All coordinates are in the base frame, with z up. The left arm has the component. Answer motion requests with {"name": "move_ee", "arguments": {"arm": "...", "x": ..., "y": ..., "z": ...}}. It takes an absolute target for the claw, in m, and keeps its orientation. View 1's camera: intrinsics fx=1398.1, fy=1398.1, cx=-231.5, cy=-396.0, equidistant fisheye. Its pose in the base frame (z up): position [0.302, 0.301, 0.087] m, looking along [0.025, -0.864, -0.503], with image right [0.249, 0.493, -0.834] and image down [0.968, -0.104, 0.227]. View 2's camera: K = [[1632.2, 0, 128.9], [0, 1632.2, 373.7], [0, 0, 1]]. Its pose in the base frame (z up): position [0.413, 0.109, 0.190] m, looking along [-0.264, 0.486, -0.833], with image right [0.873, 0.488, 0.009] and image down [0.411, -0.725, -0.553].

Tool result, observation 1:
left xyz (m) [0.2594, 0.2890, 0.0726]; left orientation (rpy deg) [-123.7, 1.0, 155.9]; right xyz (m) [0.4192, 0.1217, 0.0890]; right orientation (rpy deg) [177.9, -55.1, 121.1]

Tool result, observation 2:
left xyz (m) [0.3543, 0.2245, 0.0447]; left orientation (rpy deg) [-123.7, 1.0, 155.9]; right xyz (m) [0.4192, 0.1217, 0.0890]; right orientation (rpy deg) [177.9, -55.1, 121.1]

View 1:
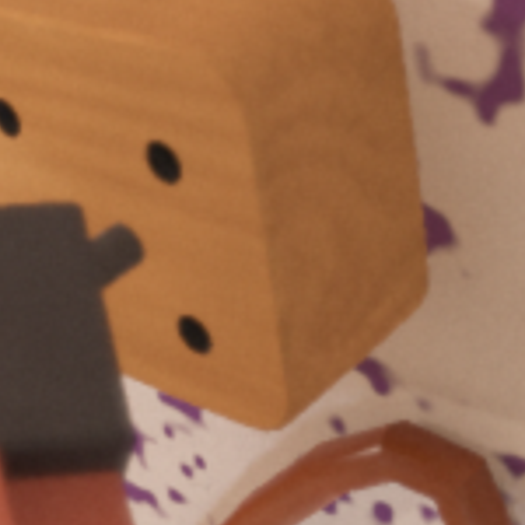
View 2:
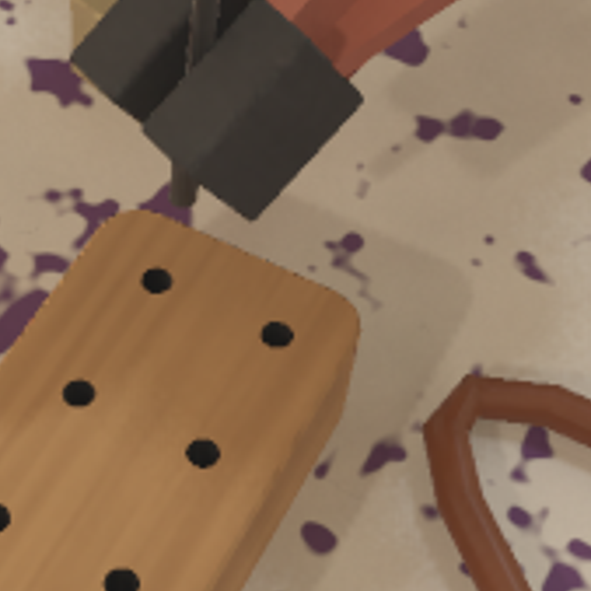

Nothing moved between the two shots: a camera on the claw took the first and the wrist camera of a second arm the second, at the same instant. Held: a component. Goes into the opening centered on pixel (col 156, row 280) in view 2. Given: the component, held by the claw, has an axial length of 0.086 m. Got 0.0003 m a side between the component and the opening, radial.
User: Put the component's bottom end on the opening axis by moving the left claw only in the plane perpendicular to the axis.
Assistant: {"name": "move_ee", "arguments": {"arm": "left", "x": 0.3543, "y": 0.2181, "z": 0.0447}}
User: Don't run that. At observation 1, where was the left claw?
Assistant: [0.2594, 0.2890, 0.0726]
